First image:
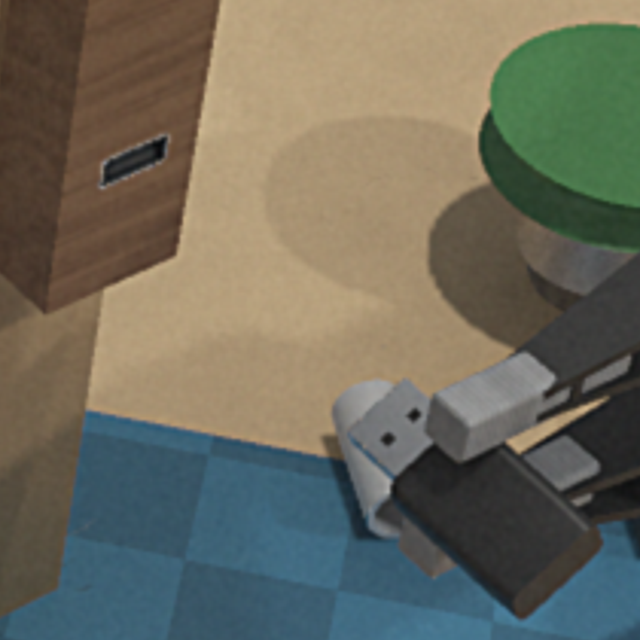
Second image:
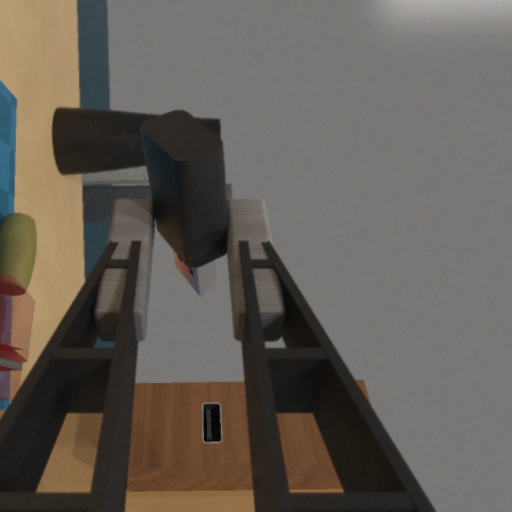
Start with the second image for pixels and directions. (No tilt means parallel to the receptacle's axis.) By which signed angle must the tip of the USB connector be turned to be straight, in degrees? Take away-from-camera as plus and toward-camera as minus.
-2°
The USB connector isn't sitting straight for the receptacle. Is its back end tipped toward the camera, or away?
Toward
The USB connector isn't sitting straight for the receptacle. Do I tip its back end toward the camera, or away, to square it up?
Away
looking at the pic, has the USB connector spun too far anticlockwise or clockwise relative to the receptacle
anticlockwise
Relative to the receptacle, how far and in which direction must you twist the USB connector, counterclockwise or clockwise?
Twist it 30° clockwise.
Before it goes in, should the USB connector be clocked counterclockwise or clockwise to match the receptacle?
clockwise
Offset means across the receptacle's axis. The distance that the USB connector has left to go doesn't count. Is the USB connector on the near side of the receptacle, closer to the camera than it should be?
No
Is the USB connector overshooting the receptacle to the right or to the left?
left
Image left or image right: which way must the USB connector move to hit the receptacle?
Image right
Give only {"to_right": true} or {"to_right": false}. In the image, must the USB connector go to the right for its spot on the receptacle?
{"to_right": true}
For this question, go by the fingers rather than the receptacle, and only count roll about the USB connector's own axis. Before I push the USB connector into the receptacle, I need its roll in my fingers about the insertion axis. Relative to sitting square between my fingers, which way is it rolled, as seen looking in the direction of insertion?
Counterclockwise
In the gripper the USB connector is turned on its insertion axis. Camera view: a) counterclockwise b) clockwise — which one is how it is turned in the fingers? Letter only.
a
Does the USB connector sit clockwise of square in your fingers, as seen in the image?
No
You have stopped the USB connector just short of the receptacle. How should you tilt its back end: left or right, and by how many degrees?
Right, 3°
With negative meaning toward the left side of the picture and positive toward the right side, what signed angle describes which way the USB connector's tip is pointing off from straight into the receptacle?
+3°
